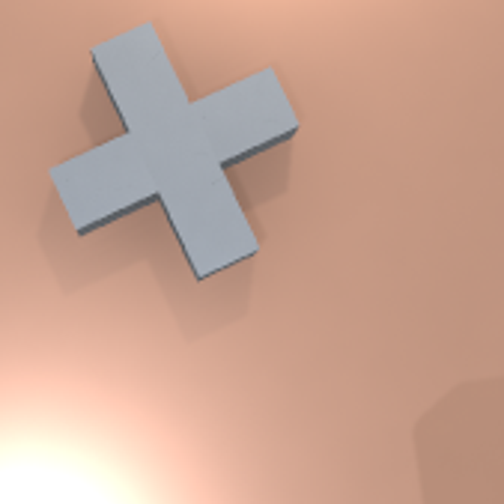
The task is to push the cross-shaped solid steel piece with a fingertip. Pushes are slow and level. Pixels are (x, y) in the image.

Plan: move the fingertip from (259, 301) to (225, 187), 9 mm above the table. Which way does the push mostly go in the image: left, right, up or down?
up

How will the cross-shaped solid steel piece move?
It slides, and turns counterclockwise by about 15° (seen from above).
